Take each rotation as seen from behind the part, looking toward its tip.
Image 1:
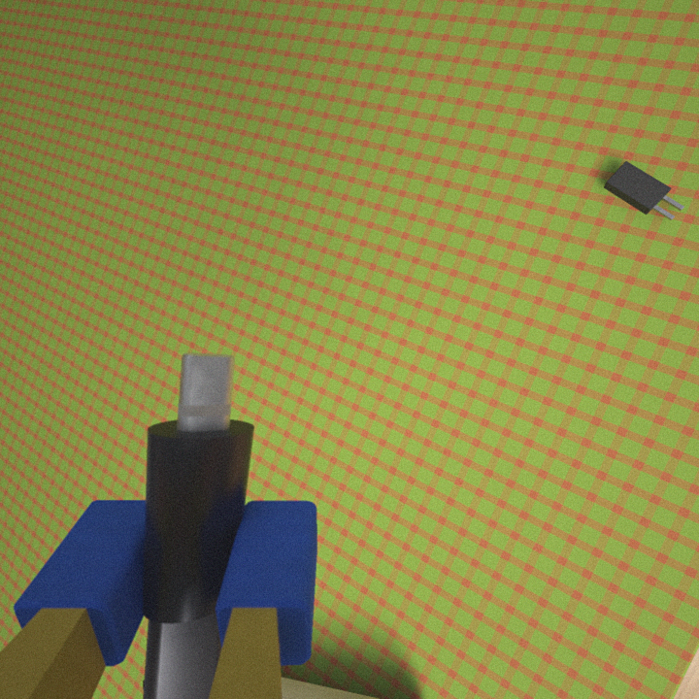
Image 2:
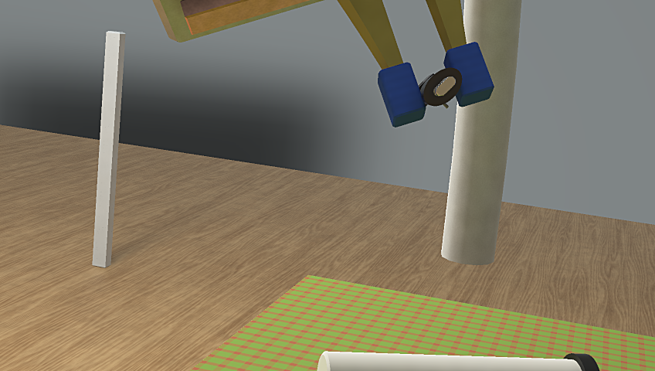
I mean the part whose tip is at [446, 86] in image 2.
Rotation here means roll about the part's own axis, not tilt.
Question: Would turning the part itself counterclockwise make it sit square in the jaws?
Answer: yes
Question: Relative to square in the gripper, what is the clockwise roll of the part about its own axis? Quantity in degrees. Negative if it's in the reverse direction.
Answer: 28
